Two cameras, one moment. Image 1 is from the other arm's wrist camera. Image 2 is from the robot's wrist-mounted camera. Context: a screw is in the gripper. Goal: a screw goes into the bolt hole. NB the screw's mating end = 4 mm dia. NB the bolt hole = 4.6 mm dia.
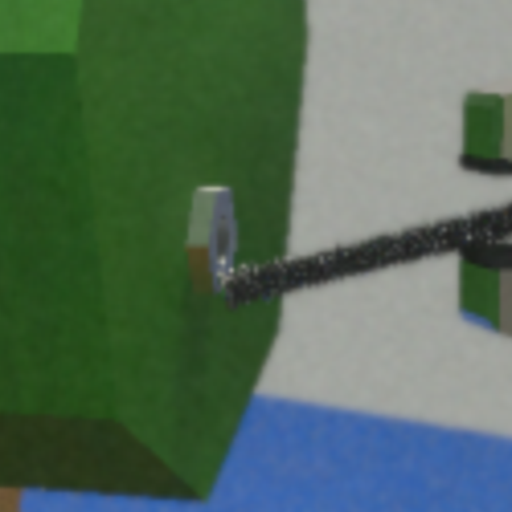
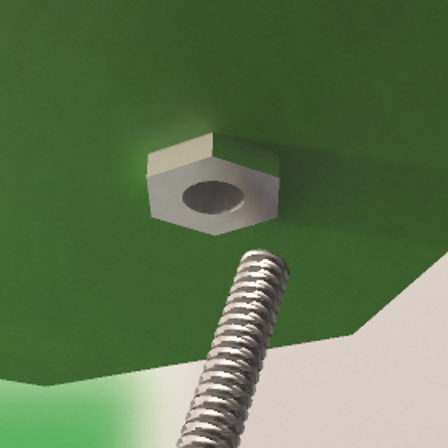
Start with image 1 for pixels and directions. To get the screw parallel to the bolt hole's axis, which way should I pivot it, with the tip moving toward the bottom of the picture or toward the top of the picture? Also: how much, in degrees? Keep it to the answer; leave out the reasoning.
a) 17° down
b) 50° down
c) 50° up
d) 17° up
d
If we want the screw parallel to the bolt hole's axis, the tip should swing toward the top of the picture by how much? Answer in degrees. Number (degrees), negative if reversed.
17
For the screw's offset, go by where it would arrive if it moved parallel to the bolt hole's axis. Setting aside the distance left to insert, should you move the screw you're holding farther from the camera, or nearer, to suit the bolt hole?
Farther
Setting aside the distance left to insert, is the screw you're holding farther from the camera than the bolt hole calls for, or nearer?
Nearer
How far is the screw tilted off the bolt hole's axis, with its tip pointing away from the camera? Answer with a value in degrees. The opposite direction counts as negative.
-10
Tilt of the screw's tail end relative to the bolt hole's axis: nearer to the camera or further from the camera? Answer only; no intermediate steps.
further
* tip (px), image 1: (223, 291)
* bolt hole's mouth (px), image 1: (222, 240)
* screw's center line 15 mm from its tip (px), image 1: (391, 250)
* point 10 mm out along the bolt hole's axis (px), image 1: (332, 244)
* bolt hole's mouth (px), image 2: (213, 198)
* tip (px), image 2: (265, 265)
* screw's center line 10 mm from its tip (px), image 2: (229, 378)
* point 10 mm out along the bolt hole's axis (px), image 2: (210, 330)
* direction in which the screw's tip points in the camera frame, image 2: [0.27, -0.54, 0.80]
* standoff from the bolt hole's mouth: 1.7 mm
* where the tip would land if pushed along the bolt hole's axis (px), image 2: (265, 244)
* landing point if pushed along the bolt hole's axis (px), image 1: (204, 290)
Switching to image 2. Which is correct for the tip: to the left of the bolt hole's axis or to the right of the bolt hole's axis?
right
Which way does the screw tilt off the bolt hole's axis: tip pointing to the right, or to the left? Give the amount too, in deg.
15° right
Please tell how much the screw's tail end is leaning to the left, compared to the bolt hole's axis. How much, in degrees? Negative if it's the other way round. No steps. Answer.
15
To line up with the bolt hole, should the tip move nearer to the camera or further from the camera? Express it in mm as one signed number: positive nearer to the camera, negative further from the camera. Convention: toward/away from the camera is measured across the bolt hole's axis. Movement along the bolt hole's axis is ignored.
6.8
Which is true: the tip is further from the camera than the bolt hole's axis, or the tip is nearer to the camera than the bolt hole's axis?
further
